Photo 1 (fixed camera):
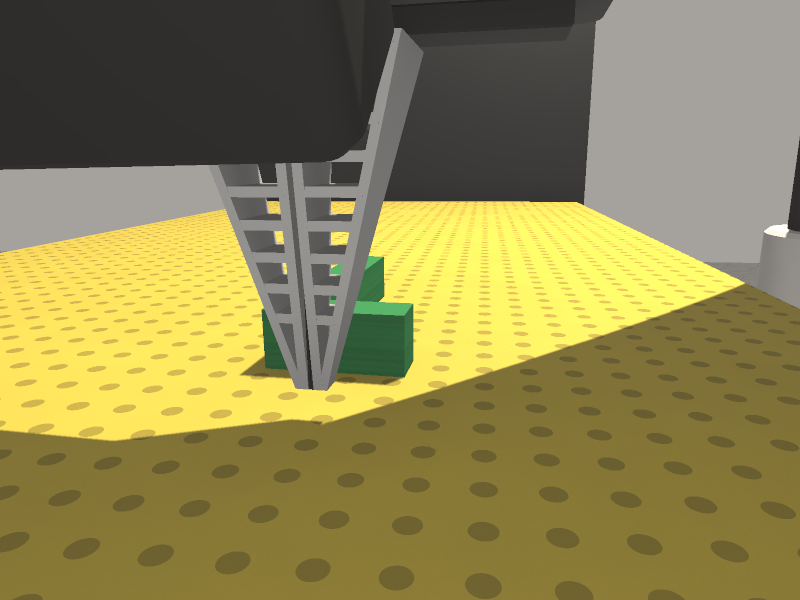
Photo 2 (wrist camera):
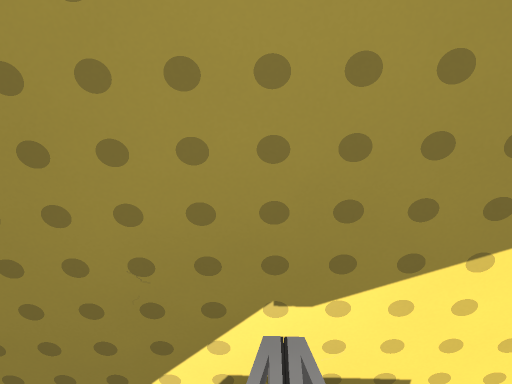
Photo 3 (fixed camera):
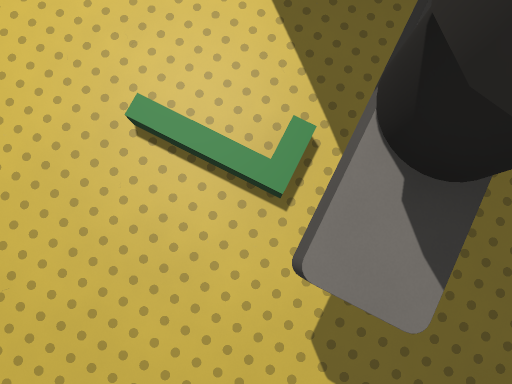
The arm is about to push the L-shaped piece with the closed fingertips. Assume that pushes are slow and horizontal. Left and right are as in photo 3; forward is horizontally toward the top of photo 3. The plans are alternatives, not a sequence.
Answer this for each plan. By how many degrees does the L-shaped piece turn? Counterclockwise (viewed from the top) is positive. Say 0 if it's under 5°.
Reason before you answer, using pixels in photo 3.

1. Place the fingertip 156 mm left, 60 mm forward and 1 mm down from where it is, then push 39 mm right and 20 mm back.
Center of mass: (228, 146)
Path: (116, 90) to (173, 119)
The line of the push goes through the center of mass.
That leaves almost no lever to turn it.
Answer: 0

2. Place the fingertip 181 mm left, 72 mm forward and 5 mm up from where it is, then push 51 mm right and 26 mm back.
Center of mass: (228, 146)
Path: (74, 69) to (151, 107)
Looking along the push, its line passes 1 mm right of the center of mass.
That leaves almost no lever to turn it.
Answer: 0
